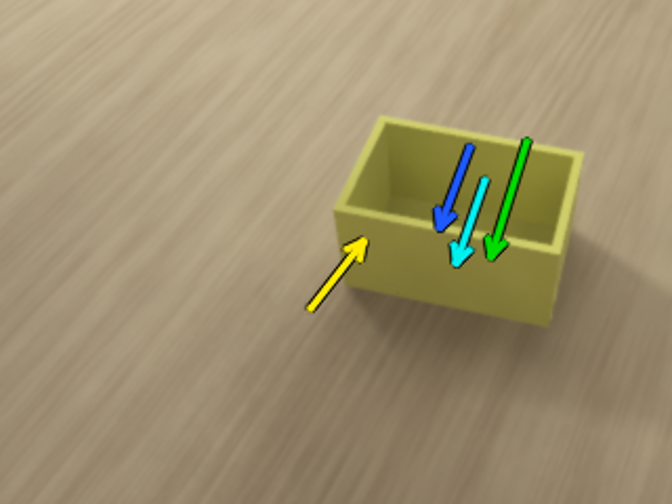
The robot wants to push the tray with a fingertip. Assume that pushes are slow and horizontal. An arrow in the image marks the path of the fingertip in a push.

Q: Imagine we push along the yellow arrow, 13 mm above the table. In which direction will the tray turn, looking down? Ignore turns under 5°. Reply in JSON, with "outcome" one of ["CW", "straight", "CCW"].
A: {"outcome": "CW"}
